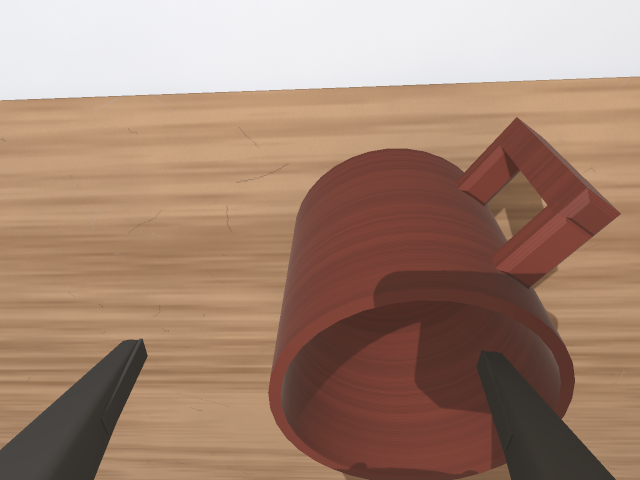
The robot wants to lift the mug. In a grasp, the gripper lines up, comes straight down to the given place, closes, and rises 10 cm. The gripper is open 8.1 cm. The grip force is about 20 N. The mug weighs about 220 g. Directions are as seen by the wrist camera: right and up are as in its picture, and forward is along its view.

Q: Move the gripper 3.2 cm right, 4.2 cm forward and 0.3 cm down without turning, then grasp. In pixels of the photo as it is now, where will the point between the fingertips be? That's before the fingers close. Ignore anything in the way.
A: (407, 329)

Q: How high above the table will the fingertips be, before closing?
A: 5.3 cm

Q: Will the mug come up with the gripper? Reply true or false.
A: false

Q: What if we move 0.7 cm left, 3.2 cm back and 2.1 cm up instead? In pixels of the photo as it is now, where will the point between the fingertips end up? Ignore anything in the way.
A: (267, 277)
